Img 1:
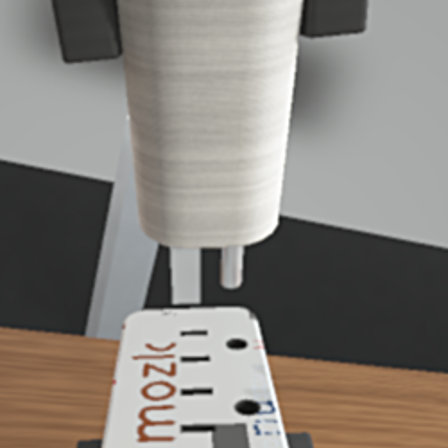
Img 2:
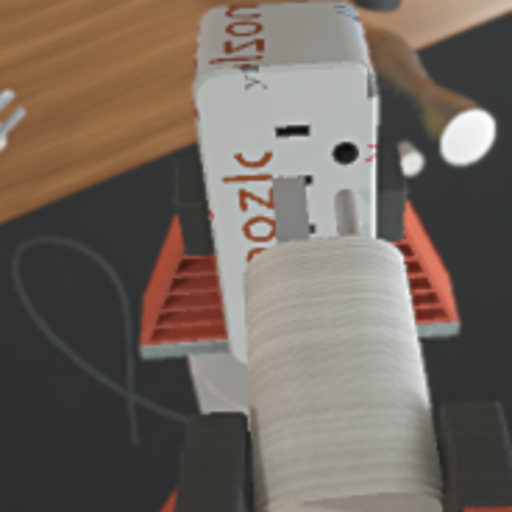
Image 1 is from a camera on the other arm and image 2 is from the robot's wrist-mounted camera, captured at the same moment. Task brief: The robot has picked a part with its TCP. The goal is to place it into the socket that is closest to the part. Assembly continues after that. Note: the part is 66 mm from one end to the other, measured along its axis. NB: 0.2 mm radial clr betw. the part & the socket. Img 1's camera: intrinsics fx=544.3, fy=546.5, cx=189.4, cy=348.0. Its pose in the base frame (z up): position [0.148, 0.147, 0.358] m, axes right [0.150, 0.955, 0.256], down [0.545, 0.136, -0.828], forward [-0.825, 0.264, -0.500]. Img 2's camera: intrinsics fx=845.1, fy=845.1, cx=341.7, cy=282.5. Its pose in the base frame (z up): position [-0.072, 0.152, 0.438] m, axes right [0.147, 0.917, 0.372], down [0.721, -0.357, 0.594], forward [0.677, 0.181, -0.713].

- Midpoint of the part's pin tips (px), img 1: (206, 284)
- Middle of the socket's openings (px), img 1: (214, 344)
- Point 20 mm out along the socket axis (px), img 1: (213, 274)
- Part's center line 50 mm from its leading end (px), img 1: (208, 65)
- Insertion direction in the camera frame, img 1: [0.03, 0.84, 0.54]
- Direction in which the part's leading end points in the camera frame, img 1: [0.02, 0.69, 0.72]
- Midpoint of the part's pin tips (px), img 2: (315, 197)
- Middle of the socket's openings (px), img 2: (318, 155)
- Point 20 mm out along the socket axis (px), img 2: (325, 210)
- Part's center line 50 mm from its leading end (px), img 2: (341, 425)
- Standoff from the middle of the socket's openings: 1.69 cm
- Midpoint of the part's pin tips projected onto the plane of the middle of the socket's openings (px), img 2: (310, 152)
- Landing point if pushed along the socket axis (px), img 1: (207, 343)
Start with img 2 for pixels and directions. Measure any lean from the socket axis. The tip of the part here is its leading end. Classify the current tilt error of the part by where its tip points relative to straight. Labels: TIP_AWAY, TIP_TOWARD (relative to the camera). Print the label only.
TIP_TOWARD
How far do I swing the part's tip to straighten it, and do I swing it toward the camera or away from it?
14°, away from the camera
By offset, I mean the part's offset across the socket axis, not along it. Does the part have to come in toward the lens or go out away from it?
out
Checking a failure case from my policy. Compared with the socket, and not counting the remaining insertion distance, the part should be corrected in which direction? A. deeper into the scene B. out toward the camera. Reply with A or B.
A
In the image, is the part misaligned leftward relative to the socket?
Yes
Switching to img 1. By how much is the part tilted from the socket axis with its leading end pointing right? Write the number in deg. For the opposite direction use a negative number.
-1
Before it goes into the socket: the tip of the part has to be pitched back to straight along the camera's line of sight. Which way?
Toward the lens
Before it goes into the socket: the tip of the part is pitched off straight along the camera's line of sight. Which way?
Away from the lens
